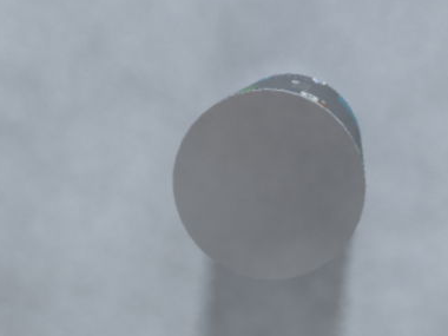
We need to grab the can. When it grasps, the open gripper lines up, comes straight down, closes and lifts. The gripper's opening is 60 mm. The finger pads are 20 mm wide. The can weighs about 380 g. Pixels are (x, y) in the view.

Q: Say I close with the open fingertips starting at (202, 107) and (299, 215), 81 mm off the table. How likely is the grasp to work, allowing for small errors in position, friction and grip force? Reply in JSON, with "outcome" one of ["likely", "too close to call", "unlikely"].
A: {"outcome": "unlikely"}
